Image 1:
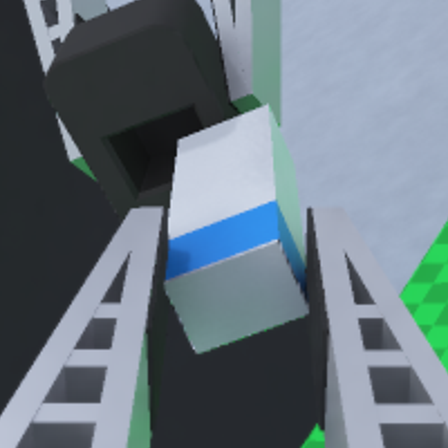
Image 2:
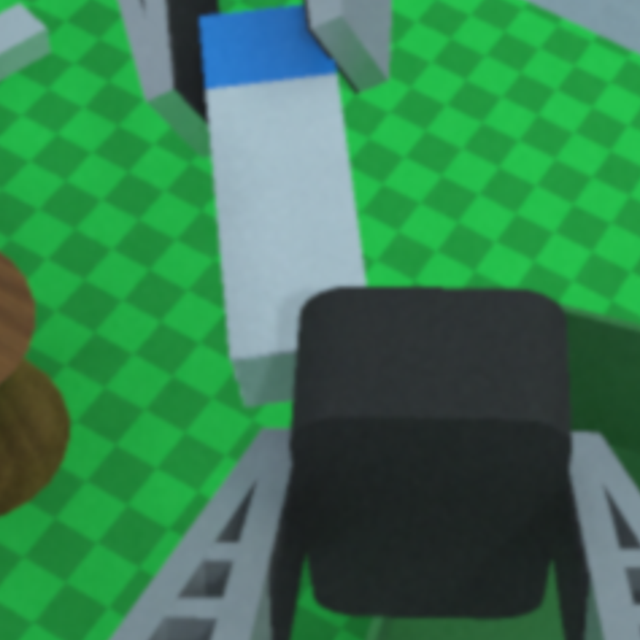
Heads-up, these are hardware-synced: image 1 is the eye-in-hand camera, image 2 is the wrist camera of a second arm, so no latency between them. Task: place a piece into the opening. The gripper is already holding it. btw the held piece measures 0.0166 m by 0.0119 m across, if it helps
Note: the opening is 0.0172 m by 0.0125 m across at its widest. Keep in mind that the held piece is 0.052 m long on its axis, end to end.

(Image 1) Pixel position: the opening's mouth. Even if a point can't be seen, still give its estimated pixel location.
(164,153)
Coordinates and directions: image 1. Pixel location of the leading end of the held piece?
(236,151)
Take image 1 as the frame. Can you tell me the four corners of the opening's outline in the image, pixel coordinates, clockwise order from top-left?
(106,140), (192,108), (222,166), (138,195)
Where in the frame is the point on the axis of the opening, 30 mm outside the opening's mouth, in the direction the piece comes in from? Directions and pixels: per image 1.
(135,249)
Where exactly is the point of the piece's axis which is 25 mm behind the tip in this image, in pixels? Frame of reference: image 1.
(236,213)
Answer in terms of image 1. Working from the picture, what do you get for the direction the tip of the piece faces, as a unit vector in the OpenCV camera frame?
[0.01, -0.46, 0.89]
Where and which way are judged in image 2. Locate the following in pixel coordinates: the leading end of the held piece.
(307,375)
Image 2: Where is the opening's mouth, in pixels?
(425,408)
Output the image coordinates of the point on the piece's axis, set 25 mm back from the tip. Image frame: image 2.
(287,203)
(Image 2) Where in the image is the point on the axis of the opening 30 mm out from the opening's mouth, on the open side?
(429,208)
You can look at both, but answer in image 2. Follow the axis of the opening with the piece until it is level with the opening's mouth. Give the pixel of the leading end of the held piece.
(304,414)
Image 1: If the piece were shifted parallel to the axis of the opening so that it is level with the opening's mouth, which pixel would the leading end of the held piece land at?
(239,136)
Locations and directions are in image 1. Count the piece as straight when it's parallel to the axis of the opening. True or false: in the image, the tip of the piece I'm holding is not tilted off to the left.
False
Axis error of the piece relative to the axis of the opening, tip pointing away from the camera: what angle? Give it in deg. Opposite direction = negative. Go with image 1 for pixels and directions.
9
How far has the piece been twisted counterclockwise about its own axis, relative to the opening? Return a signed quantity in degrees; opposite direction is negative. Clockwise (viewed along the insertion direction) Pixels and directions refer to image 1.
-2
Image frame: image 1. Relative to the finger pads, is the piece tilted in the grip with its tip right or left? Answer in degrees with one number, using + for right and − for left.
0
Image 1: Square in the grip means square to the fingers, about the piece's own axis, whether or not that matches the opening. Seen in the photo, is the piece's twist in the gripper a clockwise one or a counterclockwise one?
It's a counterclockwise twist.
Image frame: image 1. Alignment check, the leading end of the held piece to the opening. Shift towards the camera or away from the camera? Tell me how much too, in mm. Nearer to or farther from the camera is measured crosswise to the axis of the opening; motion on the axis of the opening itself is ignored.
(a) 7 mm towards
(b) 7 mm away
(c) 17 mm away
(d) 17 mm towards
b
